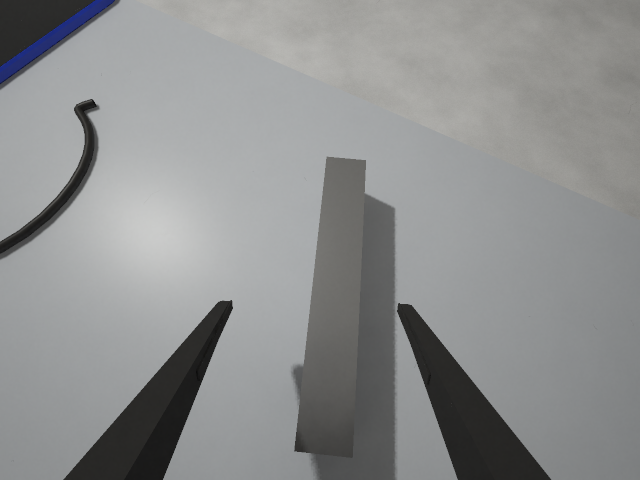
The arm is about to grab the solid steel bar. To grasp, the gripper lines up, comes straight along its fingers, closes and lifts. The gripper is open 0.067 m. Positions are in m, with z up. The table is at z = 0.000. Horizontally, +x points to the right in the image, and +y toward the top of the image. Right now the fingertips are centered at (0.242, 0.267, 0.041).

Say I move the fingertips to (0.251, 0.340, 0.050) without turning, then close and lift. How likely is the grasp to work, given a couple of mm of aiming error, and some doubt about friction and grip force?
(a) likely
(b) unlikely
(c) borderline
b
